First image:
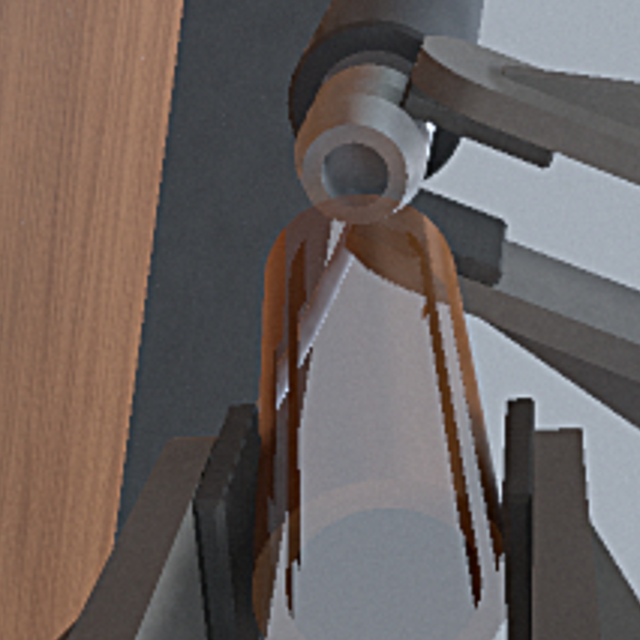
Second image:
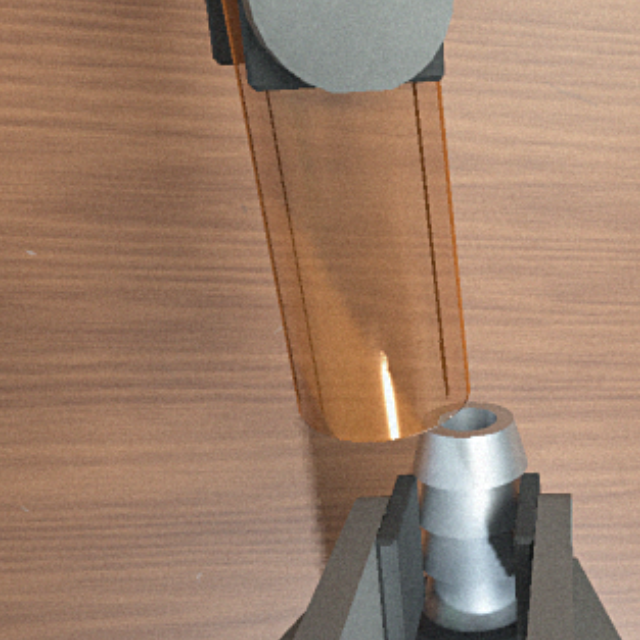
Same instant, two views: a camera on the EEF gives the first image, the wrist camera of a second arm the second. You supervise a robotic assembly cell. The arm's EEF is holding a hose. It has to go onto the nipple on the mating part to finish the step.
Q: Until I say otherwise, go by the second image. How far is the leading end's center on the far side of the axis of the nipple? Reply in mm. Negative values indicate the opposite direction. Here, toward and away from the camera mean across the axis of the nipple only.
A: -2.6
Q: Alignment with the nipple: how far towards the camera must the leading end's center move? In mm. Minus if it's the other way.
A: -2.6
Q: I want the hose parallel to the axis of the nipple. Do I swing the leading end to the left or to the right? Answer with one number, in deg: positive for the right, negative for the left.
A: -2
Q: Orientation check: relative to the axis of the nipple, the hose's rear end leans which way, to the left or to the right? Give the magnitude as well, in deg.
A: 2 degrees left
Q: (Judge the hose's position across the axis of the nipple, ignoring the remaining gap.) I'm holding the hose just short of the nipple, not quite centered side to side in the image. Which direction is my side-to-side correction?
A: Rightward.
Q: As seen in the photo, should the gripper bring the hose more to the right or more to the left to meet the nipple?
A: It should bring it more to the right.
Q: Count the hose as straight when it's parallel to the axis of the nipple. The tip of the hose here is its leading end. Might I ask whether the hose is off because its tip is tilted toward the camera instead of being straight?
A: No
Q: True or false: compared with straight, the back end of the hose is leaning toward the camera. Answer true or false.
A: true
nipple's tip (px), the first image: (354, 175)
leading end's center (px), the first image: (360, 279)
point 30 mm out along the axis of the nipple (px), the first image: (313, 299)
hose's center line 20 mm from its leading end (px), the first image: (369, 387)
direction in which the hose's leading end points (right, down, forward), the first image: [-0.16, -0.44, 0.89]
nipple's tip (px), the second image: (467, 419)
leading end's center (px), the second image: (385, 397)
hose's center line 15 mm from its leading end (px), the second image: (365, 259)
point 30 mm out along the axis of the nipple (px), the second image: (452, 128)
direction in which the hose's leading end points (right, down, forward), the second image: [0.02, 0.86, 0.51]
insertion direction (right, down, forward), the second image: [0.00, 0.92, 0.38]
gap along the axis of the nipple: 4.1 mm
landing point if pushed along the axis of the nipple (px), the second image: (388, 434)
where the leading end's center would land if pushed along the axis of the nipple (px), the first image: (365, 263)
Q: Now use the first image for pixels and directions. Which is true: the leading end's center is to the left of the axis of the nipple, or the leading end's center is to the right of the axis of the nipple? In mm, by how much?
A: 3.2 mm right
